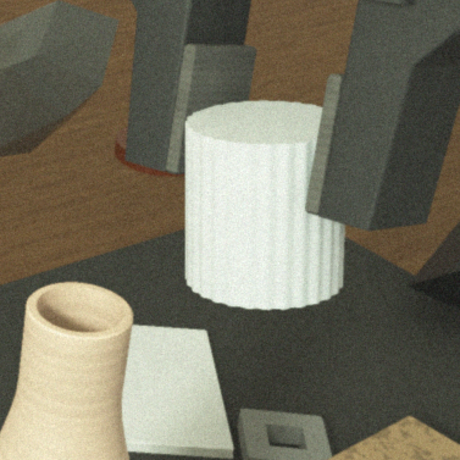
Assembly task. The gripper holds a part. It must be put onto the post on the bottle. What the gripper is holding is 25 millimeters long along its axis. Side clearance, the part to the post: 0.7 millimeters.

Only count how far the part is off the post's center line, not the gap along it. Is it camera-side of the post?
Yes.
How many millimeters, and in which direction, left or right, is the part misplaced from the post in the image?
27.6 mm, right
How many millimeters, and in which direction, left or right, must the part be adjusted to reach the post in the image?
27.6 mm, left
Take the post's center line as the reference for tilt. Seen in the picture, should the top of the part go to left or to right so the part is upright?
right
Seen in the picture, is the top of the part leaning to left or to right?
left
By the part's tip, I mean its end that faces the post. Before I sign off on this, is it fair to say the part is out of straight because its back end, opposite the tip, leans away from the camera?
Yes
